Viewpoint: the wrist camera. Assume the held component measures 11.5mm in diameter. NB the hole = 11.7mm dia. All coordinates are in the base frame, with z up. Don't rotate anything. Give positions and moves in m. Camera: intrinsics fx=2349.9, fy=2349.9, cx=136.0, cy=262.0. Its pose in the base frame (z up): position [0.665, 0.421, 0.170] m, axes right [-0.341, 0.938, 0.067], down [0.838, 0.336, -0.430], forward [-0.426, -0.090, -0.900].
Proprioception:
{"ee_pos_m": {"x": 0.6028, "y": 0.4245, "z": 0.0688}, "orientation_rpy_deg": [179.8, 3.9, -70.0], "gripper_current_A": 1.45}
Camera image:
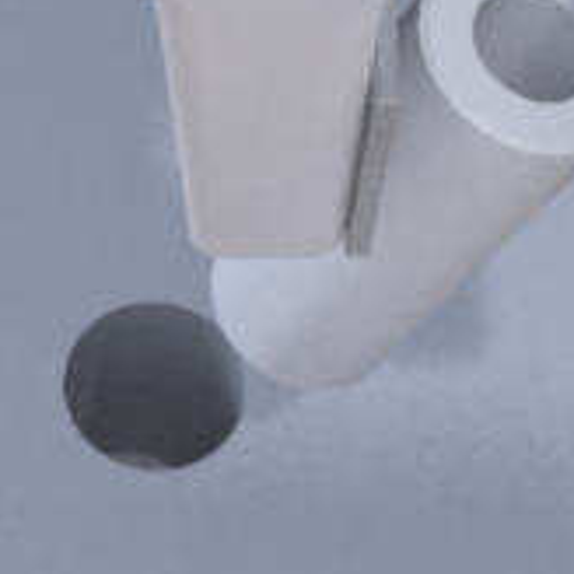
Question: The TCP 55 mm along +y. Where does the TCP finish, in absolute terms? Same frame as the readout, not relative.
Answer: {"x": 0.6028, "y": 0.4795, "z": 0.0688}
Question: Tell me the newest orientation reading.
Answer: [179.8, 3.9, -70.0]
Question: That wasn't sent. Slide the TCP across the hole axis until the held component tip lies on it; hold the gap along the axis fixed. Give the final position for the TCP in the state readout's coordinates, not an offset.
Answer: {"x": 0.6047, "y": 0.4171, "z": 0.0688}
